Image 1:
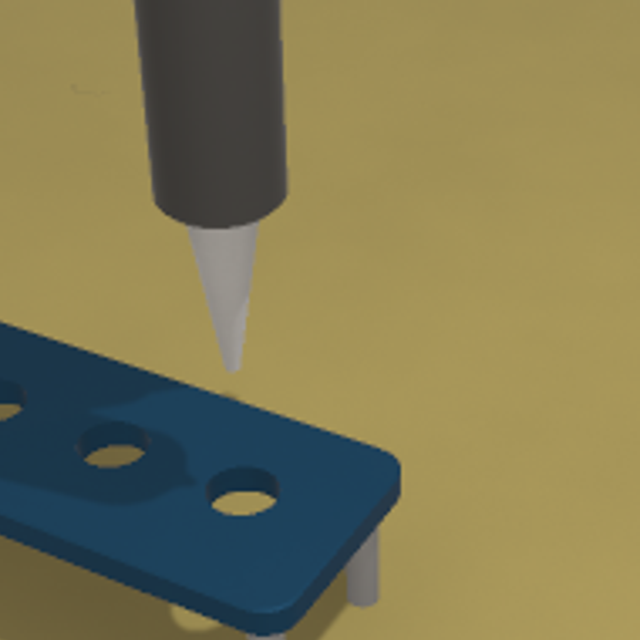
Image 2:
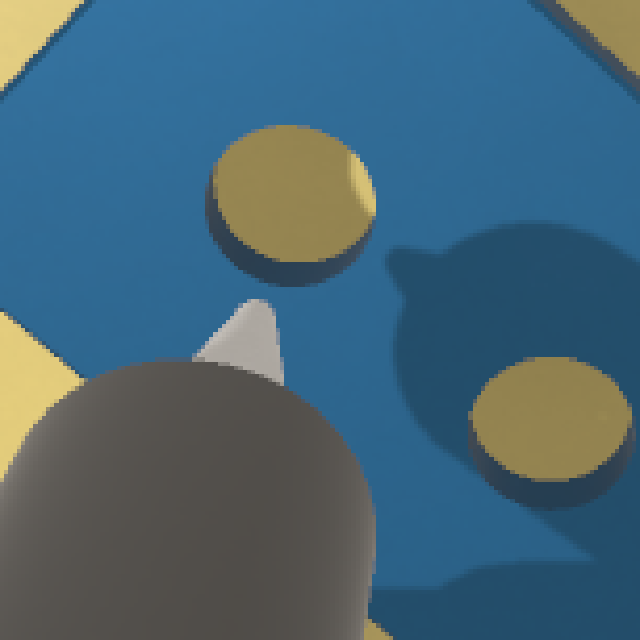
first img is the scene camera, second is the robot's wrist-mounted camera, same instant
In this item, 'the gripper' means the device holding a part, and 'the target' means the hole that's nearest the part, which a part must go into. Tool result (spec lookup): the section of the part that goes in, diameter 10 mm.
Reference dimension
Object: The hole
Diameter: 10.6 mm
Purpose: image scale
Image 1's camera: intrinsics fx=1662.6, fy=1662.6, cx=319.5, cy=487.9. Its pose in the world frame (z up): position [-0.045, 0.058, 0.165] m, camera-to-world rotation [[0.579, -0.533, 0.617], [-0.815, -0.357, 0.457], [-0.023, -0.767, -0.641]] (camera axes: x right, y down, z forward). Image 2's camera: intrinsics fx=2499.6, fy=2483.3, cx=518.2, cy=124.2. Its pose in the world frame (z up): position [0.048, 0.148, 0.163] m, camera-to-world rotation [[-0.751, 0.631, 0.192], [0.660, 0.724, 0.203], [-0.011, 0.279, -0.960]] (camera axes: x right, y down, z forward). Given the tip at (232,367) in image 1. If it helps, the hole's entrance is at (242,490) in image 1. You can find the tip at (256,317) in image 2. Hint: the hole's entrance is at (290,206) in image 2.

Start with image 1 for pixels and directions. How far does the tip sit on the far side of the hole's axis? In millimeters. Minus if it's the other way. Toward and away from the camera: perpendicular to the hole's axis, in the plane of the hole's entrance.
-1
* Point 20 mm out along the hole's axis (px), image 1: (234,374)
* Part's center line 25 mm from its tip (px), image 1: (221,199)
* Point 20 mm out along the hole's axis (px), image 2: (254,321)
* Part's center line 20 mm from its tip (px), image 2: (206,474)
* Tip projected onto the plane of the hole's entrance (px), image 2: (295,193)
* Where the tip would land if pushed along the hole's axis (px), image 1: (241,494)
